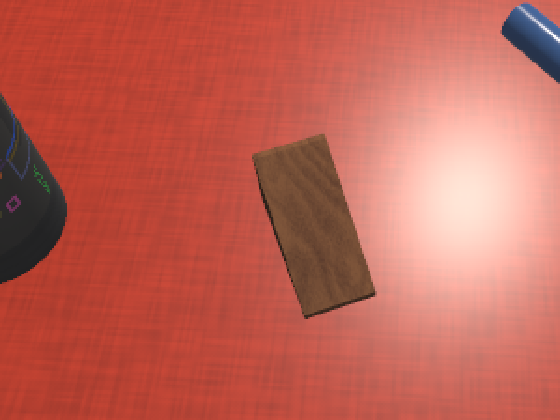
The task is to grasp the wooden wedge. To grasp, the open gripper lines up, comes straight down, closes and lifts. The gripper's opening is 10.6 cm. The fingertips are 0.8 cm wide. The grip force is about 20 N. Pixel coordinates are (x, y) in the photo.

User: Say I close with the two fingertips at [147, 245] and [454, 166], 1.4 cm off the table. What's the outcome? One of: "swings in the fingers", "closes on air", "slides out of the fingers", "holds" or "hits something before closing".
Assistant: holds
